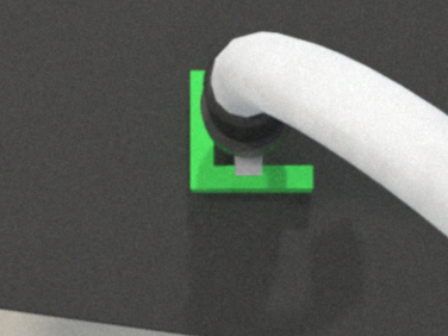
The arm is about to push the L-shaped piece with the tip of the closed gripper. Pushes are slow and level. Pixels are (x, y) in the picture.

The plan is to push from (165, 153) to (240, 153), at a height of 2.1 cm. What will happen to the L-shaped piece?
It slides along with almost no turn.
